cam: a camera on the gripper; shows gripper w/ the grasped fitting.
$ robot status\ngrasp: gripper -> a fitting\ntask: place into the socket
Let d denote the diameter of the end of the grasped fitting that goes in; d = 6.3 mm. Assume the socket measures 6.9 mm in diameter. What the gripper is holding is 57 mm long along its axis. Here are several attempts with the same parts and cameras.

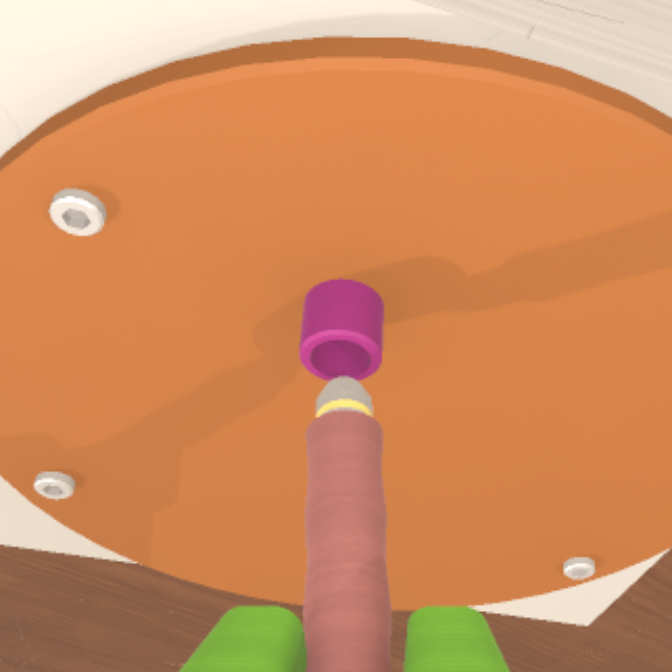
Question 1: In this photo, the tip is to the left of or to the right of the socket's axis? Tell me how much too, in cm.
0.1 cm right

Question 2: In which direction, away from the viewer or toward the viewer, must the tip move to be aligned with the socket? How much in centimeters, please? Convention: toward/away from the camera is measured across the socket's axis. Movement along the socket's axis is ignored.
0.3 cm toward

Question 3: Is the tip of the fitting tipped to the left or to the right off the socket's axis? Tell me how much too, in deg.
3.3° left
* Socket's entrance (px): (340, 359)
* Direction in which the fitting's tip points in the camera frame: [-0.10, -0.76, 0.64]

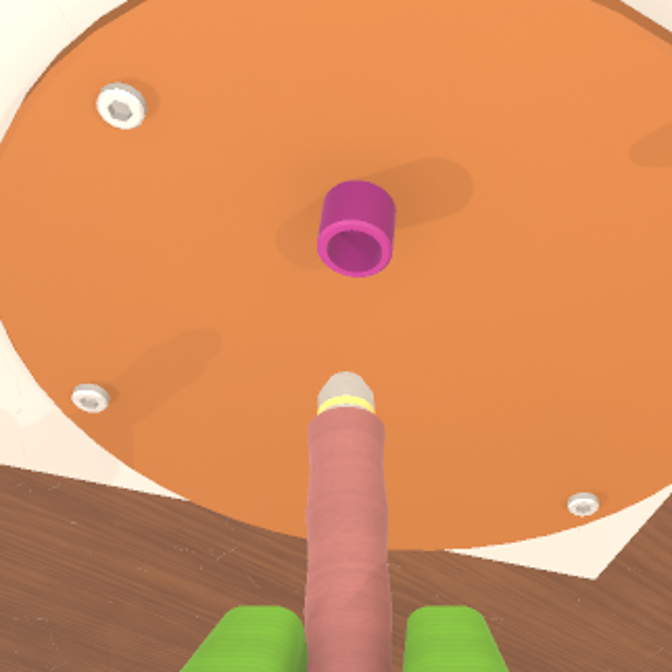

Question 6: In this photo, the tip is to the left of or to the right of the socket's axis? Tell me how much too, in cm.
0.1 cm right

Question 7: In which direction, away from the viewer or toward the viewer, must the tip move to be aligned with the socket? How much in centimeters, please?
0.3 cm toward

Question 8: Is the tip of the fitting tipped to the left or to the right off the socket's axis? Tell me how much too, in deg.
5.4° left
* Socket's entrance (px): (354, 251)
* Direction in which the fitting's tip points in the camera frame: [-0.09, -0.78, 0.62]

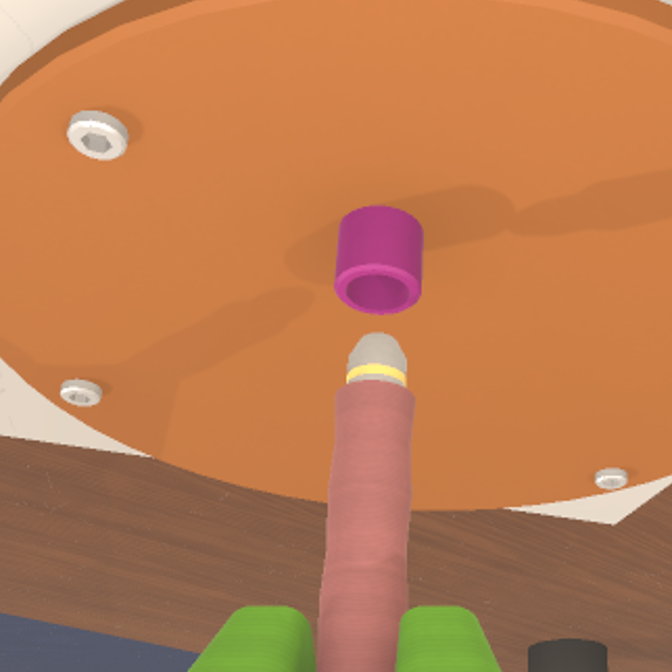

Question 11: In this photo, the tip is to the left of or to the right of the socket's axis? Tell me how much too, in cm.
0.0 cm

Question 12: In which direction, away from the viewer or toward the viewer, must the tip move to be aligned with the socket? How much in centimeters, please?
0.4 cm toward

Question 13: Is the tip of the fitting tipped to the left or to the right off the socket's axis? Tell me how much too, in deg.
0.1° right
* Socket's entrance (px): (377, 292)
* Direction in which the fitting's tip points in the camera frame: [0.00, -0.89, 0.45]
